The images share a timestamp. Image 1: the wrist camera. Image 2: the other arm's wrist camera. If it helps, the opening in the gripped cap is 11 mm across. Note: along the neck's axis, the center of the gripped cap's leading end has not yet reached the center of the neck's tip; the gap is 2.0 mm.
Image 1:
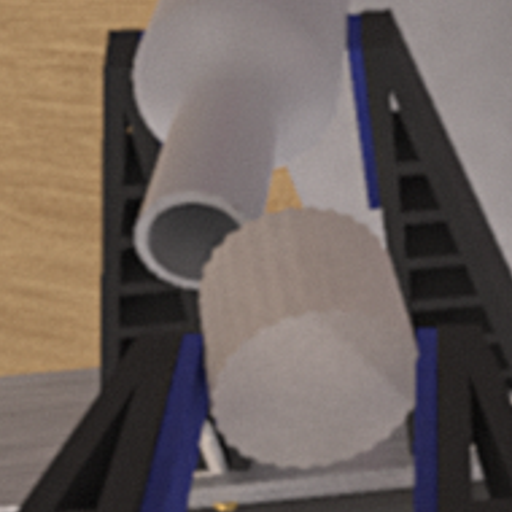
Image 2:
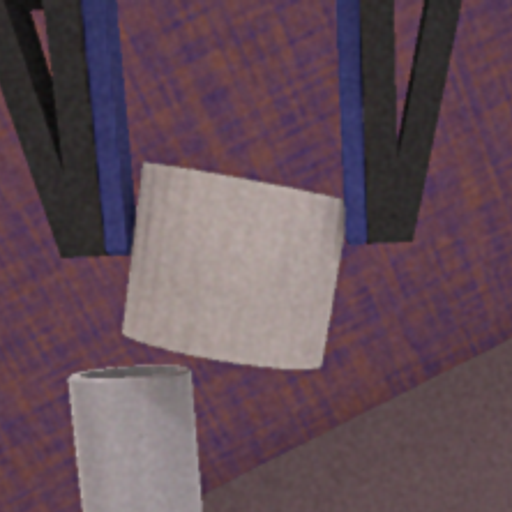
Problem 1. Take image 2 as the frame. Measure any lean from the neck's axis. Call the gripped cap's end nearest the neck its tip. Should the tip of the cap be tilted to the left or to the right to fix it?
The tip should be tilted to the right.
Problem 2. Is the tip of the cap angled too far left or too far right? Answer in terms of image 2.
Too far left
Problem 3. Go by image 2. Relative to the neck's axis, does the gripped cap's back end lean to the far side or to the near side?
Near side
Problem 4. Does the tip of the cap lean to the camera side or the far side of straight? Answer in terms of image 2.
It leans to the far side, by 2.6°.
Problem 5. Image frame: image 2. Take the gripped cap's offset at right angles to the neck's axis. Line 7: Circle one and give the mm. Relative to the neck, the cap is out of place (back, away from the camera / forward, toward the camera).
Forward, toward the camera, 4.5 mm
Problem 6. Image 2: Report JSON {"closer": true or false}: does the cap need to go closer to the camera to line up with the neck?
{"closer": false}
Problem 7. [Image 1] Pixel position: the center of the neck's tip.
(196, 242)
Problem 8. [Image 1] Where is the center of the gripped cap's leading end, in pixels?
(296, 284)
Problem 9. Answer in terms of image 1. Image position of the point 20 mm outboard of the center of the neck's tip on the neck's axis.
(152, 411)
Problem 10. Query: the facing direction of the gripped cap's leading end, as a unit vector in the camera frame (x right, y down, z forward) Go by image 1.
[-0.25, -0.50, 0.83]
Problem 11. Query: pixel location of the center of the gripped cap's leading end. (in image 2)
(223, 348)
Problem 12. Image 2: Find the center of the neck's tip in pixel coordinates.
(129, 372)
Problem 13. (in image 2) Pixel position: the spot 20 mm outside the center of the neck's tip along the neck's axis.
(106, 125)
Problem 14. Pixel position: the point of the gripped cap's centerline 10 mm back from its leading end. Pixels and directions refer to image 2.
(241, 224)
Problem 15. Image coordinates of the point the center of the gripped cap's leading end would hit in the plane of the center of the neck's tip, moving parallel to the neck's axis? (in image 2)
(225, 371)
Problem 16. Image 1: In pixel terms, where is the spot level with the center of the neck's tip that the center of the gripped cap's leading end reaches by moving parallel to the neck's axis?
(298, 270)
